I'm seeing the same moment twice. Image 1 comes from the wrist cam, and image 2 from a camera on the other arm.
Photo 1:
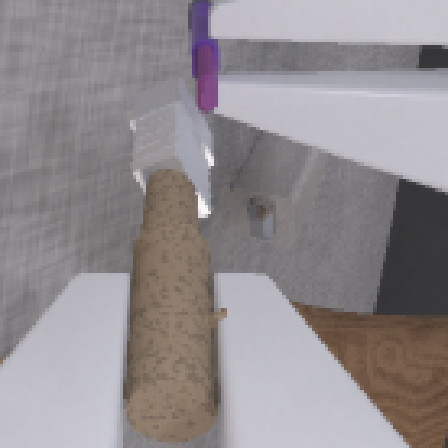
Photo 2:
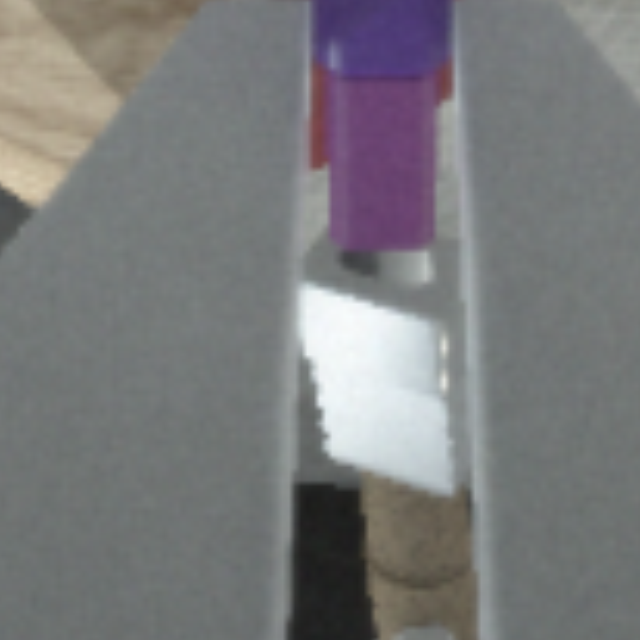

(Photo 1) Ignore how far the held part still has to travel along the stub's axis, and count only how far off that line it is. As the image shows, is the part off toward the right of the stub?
No
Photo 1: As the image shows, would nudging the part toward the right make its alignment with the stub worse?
No
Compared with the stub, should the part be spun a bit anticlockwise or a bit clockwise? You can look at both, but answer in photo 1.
clockwise
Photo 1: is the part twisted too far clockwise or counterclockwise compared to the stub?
counterclockwise
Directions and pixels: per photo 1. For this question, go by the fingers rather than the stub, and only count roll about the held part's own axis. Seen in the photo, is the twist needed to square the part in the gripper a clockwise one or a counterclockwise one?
It's a clockwise twist.
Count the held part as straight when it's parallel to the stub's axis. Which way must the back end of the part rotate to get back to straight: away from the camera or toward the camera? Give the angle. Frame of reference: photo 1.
Toward the camera, 4°
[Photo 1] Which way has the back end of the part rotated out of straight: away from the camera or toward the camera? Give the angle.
Away from the camera, 4°
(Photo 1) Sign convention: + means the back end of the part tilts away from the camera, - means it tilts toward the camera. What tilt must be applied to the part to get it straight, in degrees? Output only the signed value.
-4
